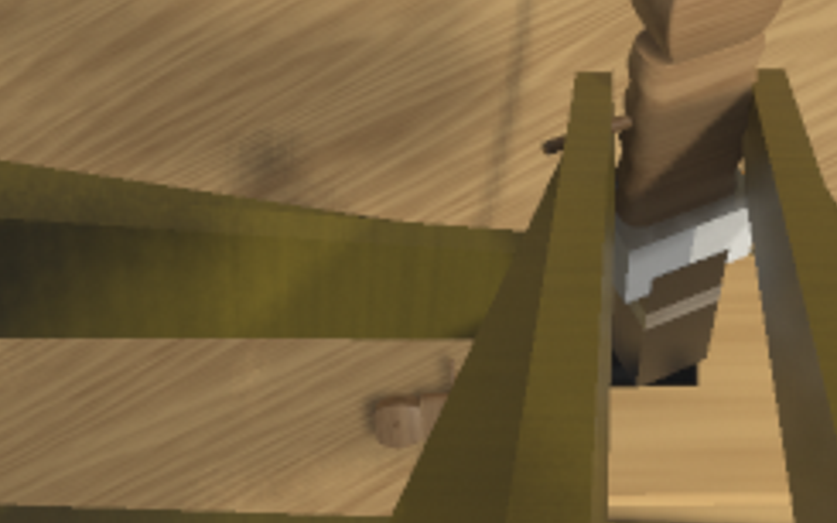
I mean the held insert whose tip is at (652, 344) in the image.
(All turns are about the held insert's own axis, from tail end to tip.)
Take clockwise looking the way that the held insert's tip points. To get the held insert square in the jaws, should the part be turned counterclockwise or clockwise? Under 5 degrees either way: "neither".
Clockwise
